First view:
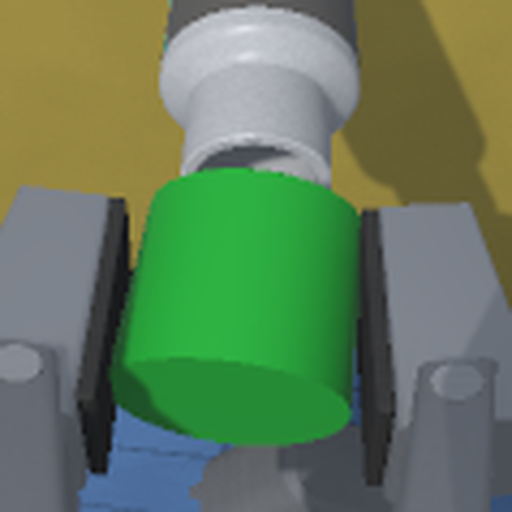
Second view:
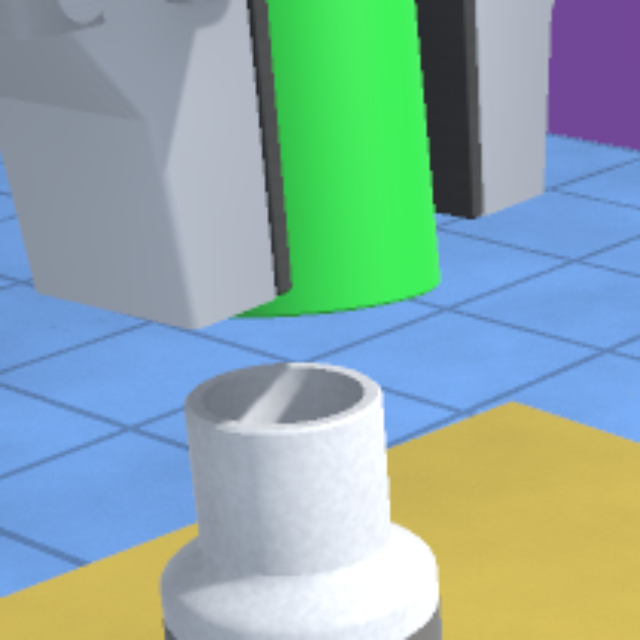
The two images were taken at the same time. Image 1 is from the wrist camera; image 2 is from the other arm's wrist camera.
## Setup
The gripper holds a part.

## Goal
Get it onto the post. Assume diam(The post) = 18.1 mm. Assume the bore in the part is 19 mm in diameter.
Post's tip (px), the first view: [256, 183]
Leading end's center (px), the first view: [256, 222]
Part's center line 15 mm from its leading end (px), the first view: [239, 325]
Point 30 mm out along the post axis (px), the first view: [249, 370]
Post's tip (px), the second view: [283, 394]
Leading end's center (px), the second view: [306, 293]
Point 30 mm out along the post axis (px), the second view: [252, 58]
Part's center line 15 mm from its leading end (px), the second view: [286, 117]
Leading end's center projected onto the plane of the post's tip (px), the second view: [315, 404]
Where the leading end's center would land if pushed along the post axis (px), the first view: [258, 162]

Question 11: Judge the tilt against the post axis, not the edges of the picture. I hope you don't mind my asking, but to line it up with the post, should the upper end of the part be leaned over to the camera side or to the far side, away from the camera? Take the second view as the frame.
Camera side

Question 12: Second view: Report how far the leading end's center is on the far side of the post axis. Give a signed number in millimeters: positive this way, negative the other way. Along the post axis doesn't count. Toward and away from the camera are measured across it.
-2.9

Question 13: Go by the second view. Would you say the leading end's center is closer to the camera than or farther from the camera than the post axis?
Closer

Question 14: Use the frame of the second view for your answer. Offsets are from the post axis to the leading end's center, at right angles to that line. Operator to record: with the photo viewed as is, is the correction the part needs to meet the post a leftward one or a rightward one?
Leftward

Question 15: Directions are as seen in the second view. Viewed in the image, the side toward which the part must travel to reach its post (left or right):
Left

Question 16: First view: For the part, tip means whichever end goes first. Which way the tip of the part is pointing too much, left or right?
It points too much to the right.

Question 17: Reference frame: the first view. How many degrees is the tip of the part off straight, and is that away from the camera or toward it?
7.3°, toward the camera

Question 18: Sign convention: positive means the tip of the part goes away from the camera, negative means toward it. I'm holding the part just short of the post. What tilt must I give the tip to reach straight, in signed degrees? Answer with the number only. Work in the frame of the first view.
7.3

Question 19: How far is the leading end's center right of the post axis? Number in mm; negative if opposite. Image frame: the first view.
0.2
